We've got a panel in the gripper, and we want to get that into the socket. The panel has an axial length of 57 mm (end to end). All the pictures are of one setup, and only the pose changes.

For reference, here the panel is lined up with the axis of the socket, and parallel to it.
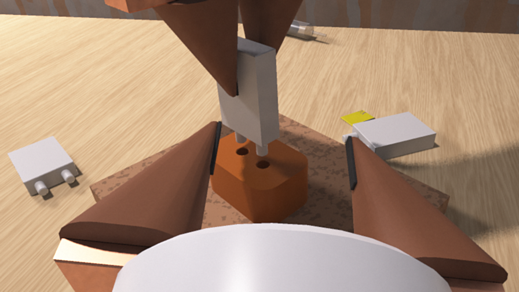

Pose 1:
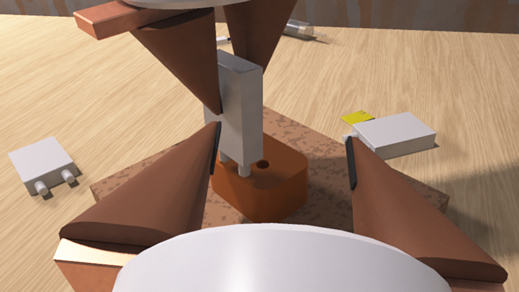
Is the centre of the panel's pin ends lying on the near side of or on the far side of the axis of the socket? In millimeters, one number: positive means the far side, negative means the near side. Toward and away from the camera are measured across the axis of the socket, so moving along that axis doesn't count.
-11
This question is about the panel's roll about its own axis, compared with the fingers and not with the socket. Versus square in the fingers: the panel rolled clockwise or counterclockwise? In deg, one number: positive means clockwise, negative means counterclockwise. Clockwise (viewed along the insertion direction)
0
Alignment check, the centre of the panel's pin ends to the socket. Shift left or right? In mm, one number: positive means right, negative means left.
+10
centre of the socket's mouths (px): (252, 157)

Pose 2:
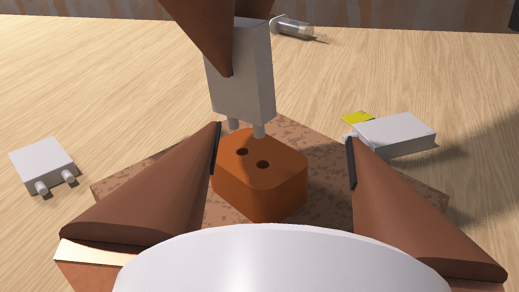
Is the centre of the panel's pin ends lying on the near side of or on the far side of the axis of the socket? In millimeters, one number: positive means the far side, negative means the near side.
-2
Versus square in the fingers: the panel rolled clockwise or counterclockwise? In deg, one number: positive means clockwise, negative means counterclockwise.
+5
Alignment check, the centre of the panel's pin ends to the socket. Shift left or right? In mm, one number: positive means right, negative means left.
+2
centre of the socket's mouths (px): (252, 157)

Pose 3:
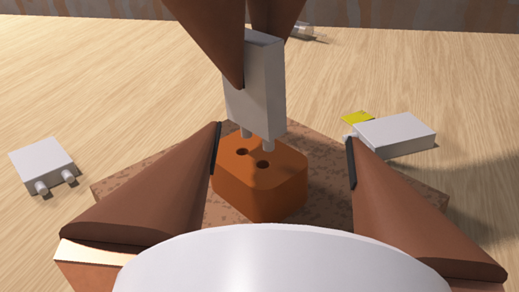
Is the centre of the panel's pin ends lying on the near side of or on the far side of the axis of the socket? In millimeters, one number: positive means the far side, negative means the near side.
-4
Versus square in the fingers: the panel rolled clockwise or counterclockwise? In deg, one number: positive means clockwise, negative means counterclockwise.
0
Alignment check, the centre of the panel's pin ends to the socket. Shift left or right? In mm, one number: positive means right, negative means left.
-3
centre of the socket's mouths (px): (252, 157)

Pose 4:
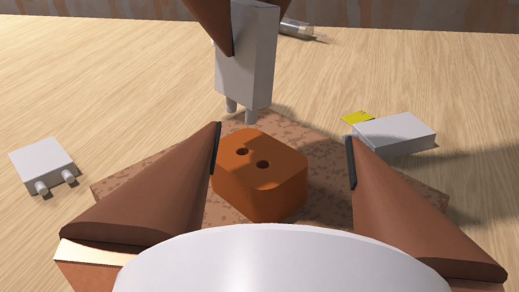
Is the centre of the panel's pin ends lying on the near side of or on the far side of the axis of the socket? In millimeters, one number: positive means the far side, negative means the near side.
+4
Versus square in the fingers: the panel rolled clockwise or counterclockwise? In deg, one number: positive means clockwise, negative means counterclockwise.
-8
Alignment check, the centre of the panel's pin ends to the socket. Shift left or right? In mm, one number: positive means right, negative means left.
+4
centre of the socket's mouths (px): (252, 157)

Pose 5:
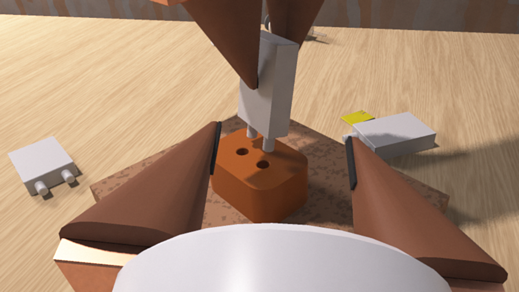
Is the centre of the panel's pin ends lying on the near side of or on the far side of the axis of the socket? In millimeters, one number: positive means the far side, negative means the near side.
+3
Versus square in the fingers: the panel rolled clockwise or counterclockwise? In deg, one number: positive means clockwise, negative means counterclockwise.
+11
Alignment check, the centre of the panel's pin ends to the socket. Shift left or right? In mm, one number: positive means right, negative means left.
-5
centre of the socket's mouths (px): (252, 157)

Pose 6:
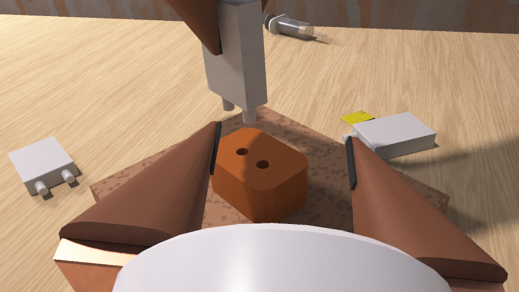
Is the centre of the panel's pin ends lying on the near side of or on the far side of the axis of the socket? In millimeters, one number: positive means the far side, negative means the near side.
-3
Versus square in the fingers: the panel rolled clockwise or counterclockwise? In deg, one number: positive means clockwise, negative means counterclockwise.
0
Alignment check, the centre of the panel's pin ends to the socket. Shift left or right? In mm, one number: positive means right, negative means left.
+5
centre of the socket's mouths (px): (252, 157)

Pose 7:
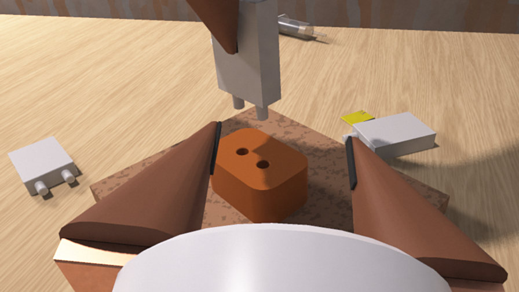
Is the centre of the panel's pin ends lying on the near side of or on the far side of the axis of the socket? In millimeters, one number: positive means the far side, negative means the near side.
-2
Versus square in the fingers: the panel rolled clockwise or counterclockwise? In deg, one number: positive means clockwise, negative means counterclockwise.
+8
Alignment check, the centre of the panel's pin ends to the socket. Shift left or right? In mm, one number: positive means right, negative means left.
-1
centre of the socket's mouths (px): (252, 157)
